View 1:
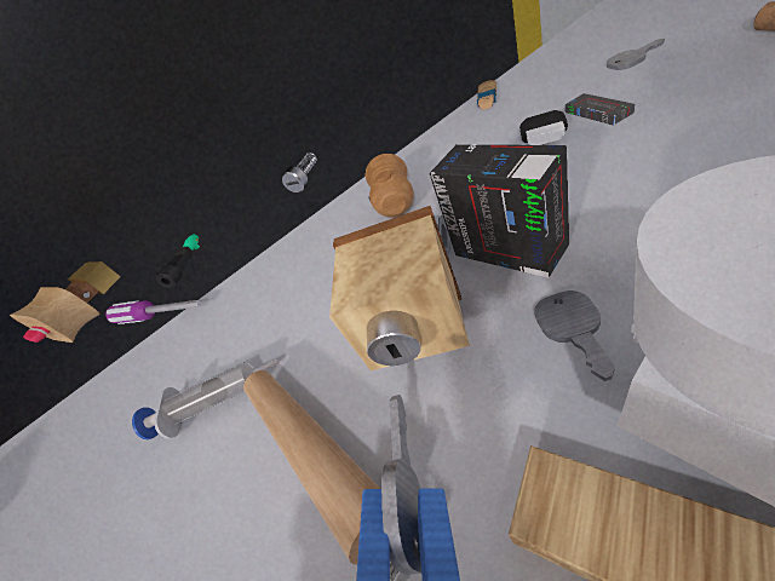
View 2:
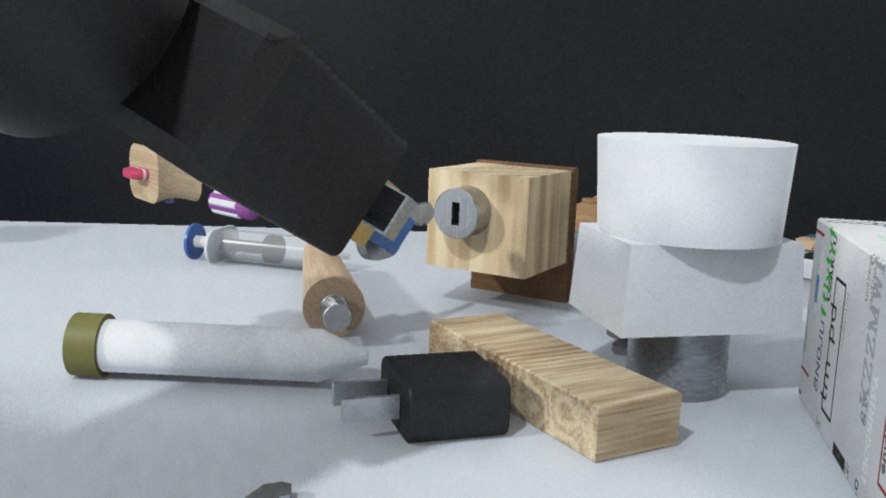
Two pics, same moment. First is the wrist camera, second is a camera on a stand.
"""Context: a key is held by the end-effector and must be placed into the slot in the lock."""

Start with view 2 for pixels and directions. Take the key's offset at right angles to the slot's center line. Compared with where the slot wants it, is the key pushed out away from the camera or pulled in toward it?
Pulled in
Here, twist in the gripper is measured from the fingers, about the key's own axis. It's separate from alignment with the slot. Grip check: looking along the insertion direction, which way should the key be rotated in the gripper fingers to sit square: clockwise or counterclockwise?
Clockwise
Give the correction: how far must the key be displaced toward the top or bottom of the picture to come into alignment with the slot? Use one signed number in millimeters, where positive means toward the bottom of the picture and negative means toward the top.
+2.4 mm
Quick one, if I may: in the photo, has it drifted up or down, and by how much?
Up, 2.4 mm
